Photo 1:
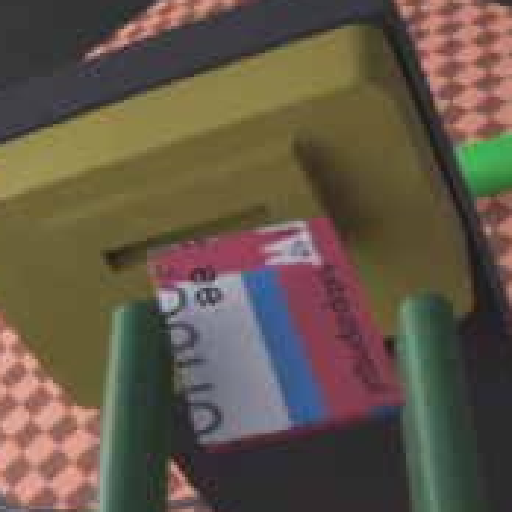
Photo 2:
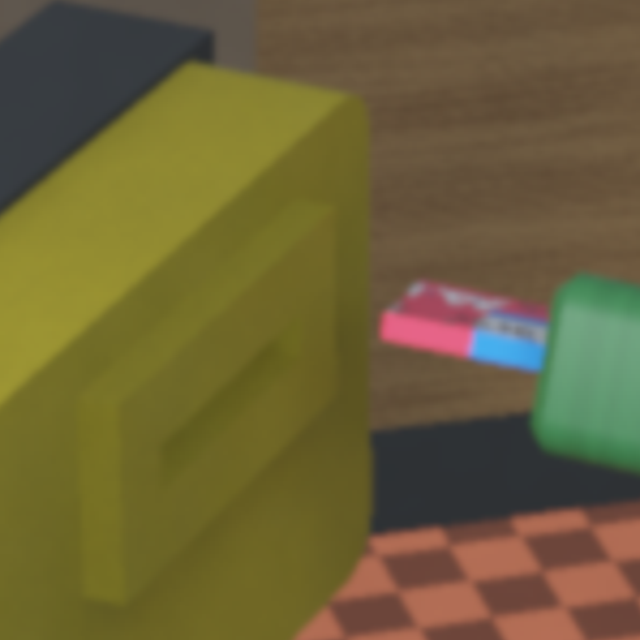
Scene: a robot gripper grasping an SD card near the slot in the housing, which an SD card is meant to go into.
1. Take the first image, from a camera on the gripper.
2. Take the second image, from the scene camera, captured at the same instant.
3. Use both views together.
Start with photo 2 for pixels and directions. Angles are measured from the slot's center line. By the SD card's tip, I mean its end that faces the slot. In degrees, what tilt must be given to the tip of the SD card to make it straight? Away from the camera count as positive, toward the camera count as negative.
+16°

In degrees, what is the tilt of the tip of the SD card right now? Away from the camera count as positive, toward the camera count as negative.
-16°

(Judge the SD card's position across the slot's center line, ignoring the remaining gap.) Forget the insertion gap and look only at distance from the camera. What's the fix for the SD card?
Move it toward the camera.

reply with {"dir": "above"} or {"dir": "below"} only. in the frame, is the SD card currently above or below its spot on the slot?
{"dir": "above"}
